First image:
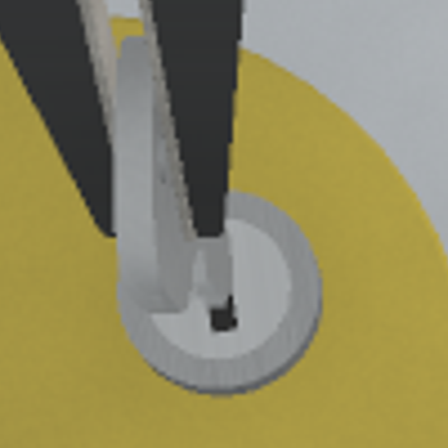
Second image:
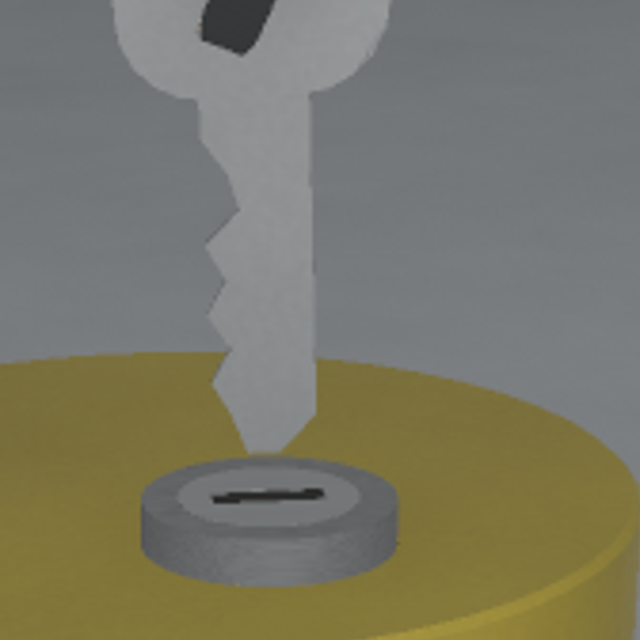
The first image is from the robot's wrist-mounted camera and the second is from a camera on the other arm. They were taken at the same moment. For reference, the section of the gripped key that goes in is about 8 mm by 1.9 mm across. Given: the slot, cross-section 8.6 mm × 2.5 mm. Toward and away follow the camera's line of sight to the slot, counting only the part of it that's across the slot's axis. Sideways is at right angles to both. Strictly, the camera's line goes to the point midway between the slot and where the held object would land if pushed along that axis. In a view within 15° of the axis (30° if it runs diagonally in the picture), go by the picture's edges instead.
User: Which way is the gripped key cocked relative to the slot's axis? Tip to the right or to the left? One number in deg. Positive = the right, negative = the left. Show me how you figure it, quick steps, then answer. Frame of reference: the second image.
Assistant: Tip at (264, 449)
20 mm back along its center line: (256, 192)
If it were straight, that would be at (265, 193)
The difference has a component of 9.3 px to the left
At about 13.77 px/mm, that's 9.3 / 13.77 = 0.7 mm
Its top leans asin(0.7 / 20) = 2° that way, so its tip points to the right
Answer: +2
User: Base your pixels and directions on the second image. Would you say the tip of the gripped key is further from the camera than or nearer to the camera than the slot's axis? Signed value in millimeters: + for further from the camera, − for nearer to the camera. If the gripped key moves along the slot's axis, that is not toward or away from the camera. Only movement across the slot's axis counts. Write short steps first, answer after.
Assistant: The second image: tip at (264, 449), slot at (268, 496)
The first image: tip at (223, 280), slot at (218, 288)
Let g be the gap along the axis, d the offset away from the second image's camera, and s the offset to the right in the second image
s ≈ -0.3 mm
In the second image it looks 3.6 mm out along the axis: 0.94 g + 0.33 d = 3.6
In the first image it looks 0.8 mm across the axis (right is positive): -0.9 d + 0.44 s = 0.8
Solving: g = 4.2 mm, d = -1.0 mm
Answer: -1.0
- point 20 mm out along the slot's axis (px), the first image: (189, 232)
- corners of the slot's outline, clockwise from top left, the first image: (198, 247), (224, 243), (238, 329), (212, 333)
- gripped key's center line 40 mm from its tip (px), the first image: (149, 168)
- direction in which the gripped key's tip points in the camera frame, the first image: [0.03, 0.10, 0.99]
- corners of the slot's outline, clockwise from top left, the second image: (210, 494), (321, 488), (326, 499), (214, 504)
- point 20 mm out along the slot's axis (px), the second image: (270, 245)
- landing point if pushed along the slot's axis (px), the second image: (263, 500)
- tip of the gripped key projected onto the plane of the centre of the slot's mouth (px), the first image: (228, 291)
